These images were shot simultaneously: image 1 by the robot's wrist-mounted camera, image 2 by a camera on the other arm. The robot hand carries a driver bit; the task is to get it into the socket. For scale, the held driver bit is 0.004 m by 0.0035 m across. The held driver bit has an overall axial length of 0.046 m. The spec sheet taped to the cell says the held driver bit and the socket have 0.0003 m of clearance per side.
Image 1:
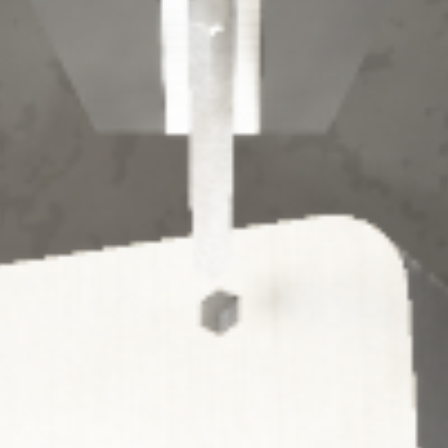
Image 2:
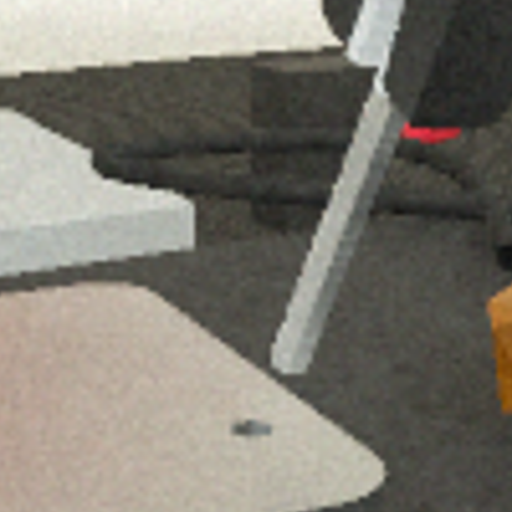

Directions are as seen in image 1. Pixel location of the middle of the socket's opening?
(219, 311)
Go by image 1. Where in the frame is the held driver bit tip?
(211, 261)
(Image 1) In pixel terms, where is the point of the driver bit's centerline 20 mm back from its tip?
(211, 165)
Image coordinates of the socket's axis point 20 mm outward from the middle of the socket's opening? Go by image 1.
(130, 258)
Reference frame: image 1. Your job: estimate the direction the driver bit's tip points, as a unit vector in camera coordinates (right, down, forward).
[0.01, 0.48, 0.88]
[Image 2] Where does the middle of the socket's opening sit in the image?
(251, 429)
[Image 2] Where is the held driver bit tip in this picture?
(287, 364)
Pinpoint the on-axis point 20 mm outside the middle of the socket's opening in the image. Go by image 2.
(251, 238)
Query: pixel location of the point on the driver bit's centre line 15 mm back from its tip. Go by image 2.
(334, 243)
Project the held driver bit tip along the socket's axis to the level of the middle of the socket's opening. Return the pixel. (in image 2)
(286, 432)
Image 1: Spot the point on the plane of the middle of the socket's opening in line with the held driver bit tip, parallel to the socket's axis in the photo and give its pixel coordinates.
(241, 281)
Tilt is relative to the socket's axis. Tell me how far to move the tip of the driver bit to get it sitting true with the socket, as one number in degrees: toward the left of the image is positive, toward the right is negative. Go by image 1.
-23.1°
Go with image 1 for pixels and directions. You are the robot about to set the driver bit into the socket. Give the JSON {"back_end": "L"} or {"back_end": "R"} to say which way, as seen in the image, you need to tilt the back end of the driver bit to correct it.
{"back_end": "L"}
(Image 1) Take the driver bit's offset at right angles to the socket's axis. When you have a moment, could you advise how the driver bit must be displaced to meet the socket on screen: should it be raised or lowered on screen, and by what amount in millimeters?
Lowered, 2.8 mm
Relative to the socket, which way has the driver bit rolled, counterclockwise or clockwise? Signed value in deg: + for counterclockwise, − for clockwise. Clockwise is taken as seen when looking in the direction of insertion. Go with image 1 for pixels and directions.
0.0
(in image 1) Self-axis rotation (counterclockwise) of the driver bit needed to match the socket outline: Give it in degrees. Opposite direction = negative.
0.0
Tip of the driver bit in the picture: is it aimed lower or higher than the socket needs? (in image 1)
lower
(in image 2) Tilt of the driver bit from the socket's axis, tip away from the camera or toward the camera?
away
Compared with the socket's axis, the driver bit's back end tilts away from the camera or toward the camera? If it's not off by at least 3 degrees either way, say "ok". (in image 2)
toward
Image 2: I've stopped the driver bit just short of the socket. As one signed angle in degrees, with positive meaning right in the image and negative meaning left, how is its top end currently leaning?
16.7°
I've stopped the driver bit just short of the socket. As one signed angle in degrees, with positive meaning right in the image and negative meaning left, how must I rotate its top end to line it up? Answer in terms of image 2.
-16.7°
